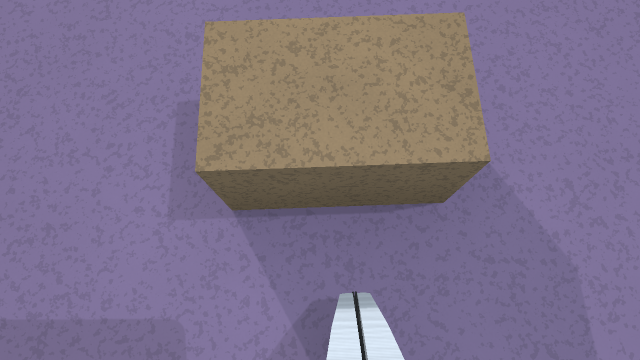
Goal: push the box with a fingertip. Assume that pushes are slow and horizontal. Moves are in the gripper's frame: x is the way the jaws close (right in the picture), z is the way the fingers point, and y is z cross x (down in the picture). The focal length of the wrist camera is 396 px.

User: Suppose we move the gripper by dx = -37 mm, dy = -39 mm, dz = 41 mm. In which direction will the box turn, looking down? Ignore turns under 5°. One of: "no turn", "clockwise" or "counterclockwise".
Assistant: clockwise
